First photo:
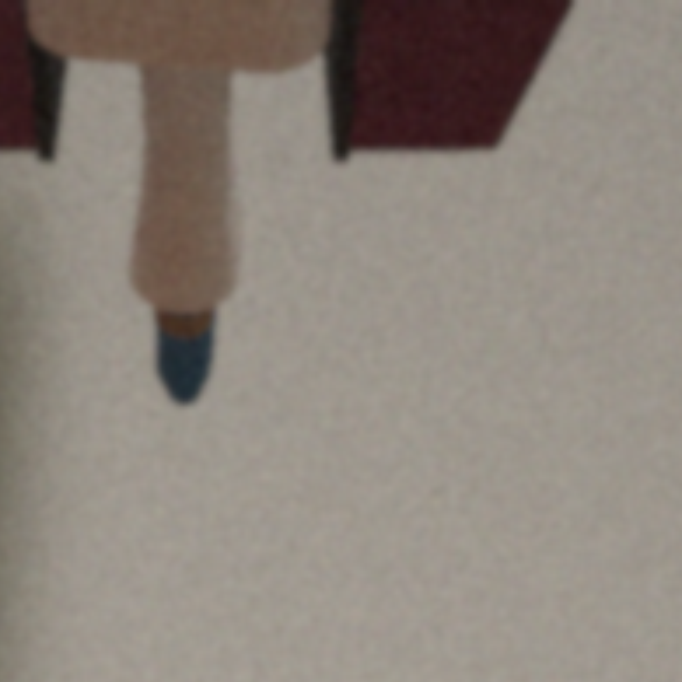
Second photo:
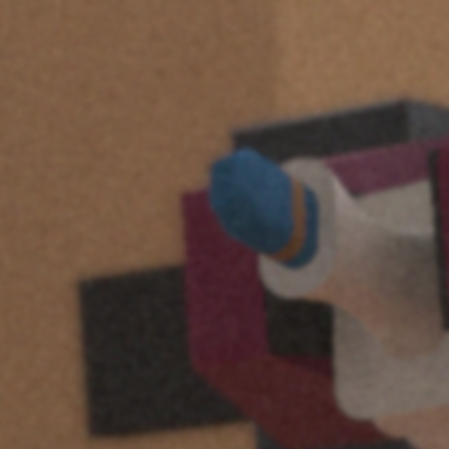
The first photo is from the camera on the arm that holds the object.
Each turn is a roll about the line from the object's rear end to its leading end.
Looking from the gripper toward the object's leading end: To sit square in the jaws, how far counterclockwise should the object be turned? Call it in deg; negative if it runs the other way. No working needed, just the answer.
+4
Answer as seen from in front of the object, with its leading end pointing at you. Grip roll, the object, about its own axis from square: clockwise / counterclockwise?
Counterclockwise
